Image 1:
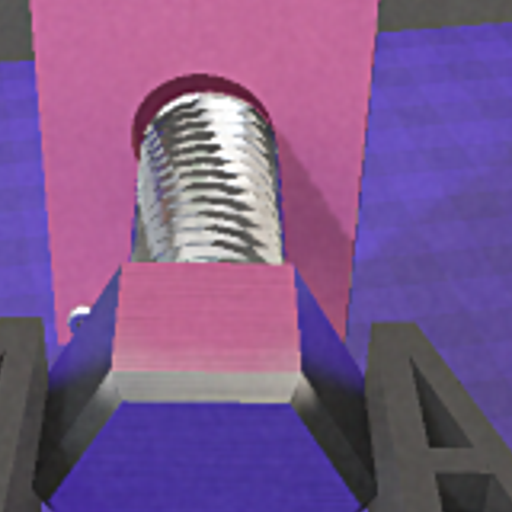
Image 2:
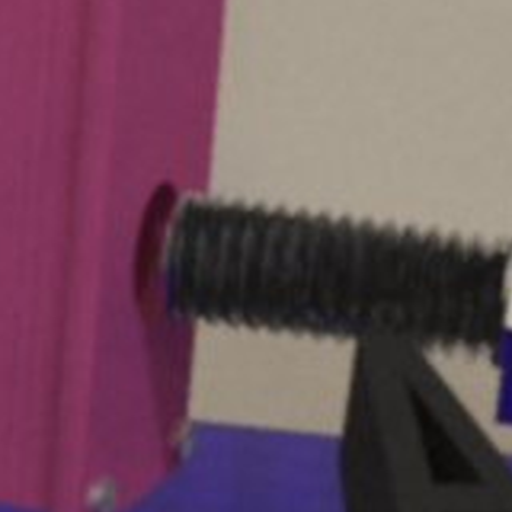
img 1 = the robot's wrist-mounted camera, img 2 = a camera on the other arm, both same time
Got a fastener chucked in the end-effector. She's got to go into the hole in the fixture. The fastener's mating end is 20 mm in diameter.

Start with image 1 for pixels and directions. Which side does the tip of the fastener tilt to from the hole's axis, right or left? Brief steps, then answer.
Tip at (209, 150)
50 mm back along its center line: (206, 375)
If it were straight, that would be at (176, 373)
The difference has a component of 29.9 px right
At about 8.84 px/mm, that's 29.9 / 8.84 = 3.4 mm
Its rear end leans asin(3.4 / 50) = 4° that way, so its tip points left
Final answer: Left
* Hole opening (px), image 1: (202, 140)
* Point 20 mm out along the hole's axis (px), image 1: (190, 215)
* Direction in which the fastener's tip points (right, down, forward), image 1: [0.02, -0.64, 0.77]
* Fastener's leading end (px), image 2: (175, 254)
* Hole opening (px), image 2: (158, 251)
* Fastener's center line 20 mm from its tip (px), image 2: (307, 273)
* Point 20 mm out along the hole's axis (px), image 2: (288, 270)
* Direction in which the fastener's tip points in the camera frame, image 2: [-0.94, -0.15, 0.30]
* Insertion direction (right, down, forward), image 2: [-0.92, -0.17, 0.36]
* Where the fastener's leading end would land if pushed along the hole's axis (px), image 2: (160, 252)
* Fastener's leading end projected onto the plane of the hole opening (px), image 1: (210, 142)
